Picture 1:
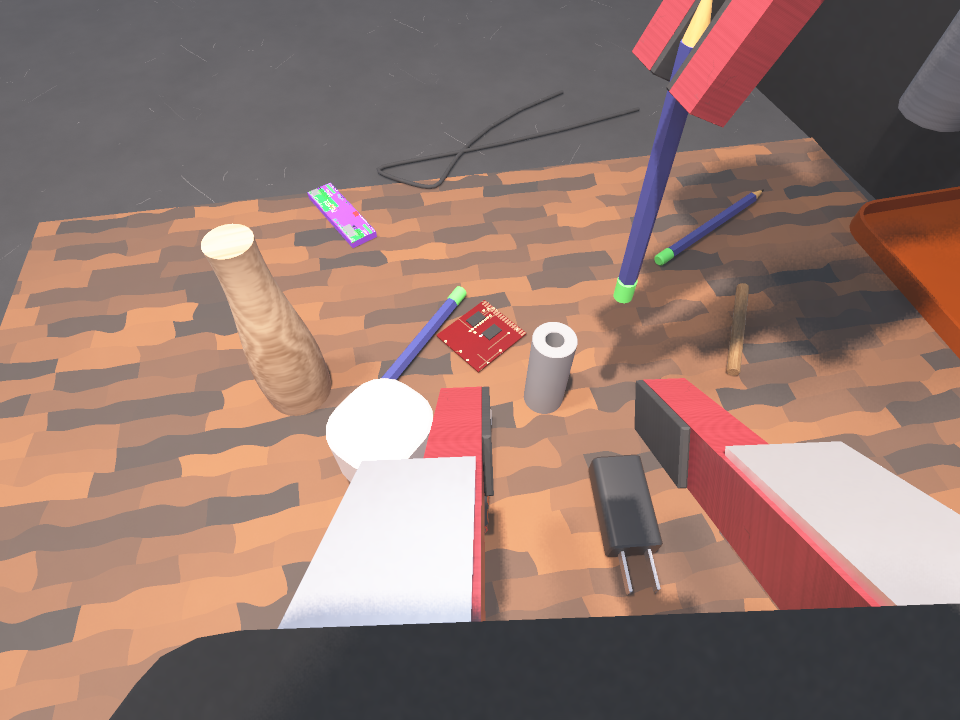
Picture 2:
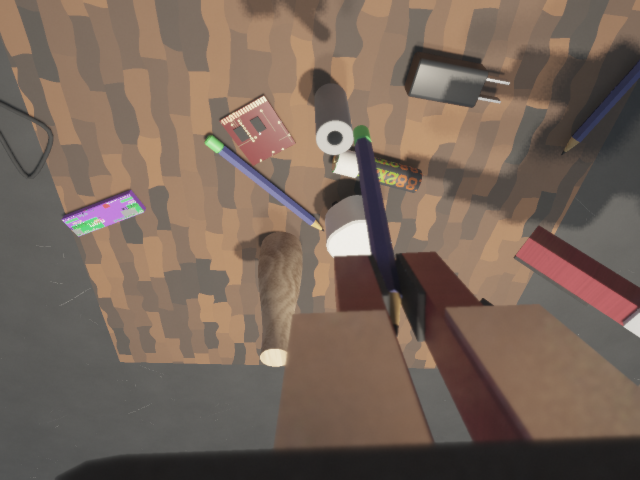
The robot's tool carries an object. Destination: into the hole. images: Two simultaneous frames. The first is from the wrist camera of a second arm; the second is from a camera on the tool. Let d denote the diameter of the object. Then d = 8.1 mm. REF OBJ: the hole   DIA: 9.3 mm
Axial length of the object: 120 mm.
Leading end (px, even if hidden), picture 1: x=622, y=297
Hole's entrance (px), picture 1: x=555, y=339
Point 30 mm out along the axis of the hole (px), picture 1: x=563, y=298
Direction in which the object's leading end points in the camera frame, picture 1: [0.02, 0.56, 0.83]
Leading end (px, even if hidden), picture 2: x=360, y=131
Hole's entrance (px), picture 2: x=334, y=138
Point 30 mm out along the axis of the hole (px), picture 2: x=337, y=165
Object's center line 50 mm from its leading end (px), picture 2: x=371, y=192
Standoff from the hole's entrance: 35.7 mm
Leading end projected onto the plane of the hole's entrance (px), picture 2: x=354, y=101
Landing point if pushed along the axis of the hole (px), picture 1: x=605, y=346

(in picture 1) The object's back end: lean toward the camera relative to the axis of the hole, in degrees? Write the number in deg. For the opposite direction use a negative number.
+1

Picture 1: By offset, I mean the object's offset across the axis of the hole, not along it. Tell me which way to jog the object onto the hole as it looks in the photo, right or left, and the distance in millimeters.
Left, 24.6 millimeters

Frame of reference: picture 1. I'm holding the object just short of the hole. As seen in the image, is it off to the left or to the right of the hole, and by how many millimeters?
To the right, 24.6 mm

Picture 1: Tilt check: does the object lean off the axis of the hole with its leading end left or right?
Right
